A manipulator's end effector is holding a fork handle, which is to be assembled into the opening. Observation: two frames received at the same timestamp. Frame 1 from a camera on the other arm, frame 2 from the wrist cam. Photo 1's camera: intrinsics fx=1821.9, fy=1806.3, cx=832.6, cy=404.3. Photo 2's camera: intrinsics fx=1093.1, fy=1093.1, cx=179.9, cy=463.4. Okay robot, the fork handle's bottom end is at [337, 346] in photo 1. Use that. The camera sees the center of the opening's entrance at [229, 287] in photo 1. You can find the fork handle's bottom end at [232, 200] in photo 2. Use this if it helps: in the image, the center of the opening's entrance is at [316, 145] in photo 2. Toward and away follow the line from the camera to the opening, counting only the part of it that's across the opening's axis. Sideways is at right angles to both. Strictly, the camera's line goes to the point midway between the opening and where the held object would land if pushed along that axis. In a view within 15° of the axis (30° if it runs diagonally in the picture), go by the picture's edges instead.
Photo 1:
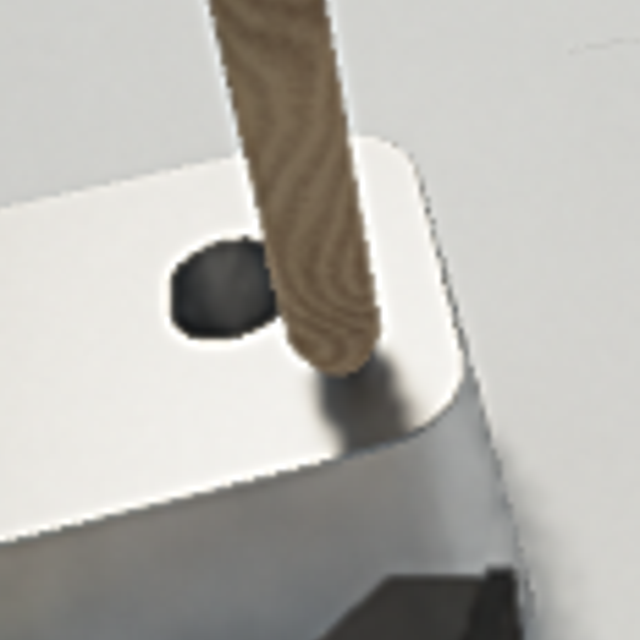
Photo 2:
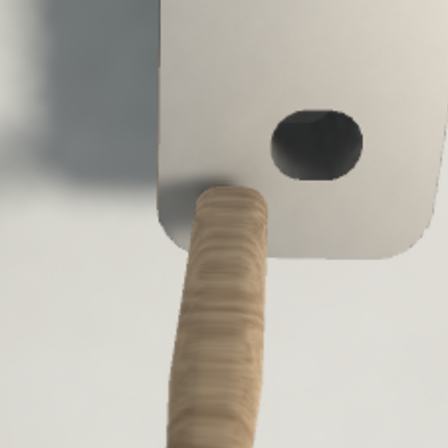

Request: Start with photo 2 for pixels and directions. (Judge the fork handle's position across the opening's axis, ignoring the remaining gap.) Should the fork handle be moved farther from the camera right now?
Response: No

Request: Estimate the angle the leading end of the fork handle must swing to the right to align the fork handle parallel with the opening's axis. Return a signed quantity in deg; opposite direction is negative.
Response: -6.1

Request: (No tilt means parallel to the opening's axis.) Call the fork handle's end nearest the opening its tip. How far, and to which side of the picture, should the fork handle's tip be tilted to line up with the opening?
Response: 6.1° to the left

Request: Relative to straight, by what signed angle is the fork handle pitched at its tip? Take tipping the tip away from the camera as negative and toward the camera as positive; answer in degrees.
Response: +4.2°

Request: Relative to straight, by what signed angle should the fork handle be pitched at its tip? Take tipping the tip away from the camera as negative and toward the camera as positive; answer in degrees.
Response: -4.2°

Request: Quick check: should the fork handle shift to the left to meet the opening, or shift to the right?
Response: It should shift to the right.
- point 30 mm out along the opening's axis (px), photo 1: [127, 30]
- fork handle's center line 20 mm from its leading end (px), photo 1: [304, 186]
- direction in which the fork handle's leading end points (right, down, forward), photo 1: [-0.07, 0.65, 0.75]
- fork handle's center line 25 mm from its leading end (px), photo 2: [226, 270]
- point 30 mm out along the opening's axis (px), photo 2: [339, 207]
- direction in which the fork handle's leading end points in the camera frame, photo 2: [0.08, -0.62, 0.78]
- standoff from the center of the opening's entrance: 1.4 mm
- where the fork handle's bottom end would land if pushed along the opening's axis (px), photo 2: [232, 197]
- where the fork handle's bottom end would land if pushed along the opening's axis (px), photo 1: [340, 356]

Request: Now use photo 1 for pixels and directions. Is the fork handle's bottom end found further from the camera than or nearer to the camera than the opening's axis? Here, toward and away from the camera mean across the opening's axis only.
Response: nearer

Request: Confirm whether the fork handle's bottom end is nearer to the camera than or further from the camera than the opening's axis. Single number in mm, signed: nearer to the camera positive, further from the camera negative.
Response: 14.7
